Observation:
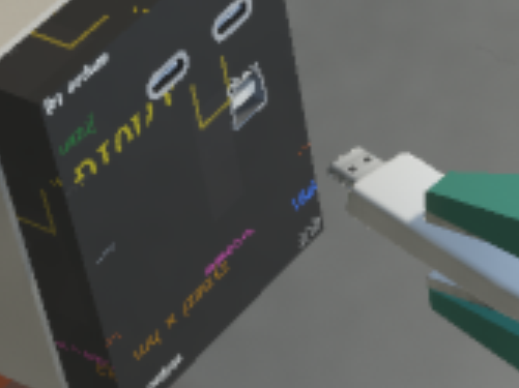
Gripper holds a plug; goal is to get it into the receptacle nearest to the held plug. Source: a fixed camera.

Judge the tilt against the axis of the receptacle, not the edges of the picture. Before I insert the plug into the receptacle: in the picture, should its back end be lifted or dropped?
Lifted
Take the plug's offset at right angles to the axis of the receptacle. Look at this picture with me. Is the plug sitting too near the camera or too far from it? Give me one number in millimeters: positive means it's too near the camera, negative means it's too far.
-3.3 mm
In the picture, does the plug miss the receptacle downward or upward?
It misses downward in the picture.
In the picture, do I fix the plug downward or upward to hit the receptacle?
Fix it upward in the picture.
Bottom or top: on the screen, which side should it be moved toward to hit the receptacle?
top
